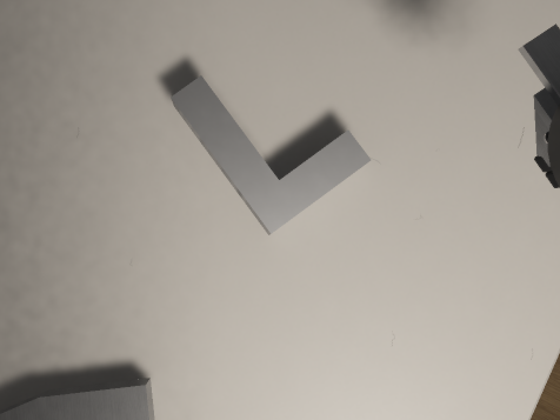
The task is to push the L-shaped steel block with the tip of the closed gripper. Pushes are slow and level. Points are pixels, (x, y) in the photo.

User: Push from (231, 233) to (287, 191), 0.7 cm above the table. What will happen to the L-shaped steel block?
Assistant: It slides, and turns counterclockwise by about 20° (seen from above).

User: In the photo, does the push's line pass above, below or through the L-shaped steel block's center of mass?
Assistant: Below it

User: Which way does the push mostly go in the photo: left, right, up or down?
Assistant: right
